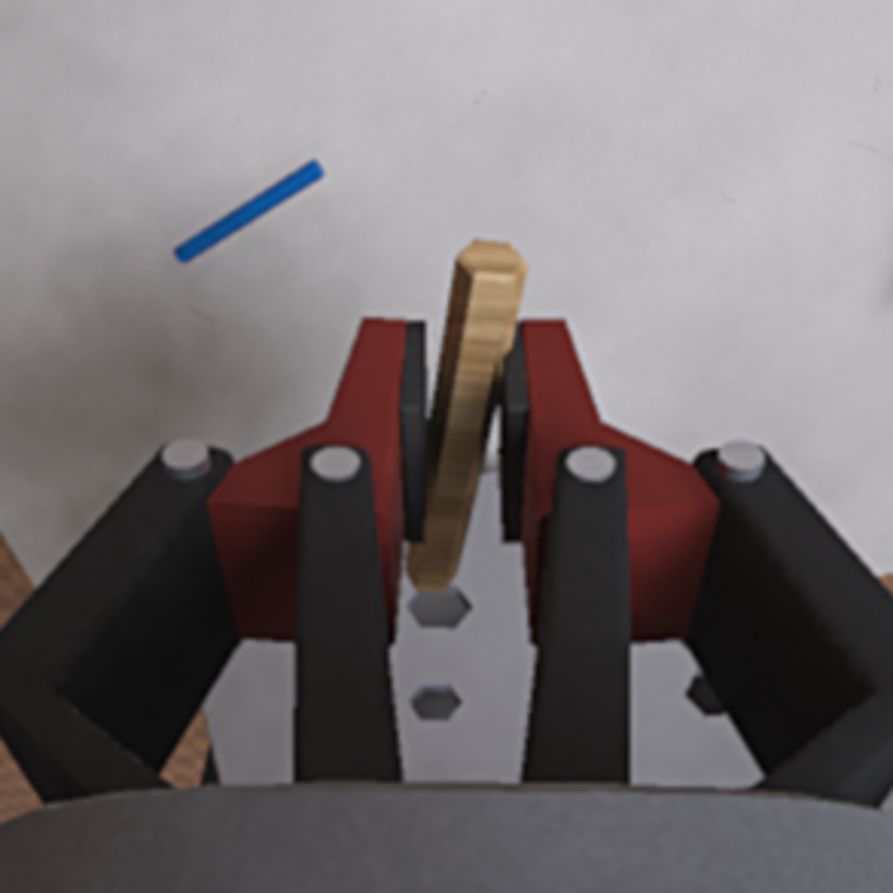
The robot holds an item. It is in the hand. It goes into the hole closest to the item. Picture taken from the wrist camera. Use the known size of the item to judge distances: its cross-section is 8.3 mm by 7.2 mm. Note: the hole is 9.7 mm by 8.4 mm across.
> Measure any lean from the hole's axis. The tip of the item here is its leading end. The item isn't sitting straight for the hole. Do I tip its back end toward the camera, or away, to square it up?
Away
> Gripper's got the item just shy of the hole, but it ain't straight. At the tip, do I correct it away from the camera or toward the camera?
Toward
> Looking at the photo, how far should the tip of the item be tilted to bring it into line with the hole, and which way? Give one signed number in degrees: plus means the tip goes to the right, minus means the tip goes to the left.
7°
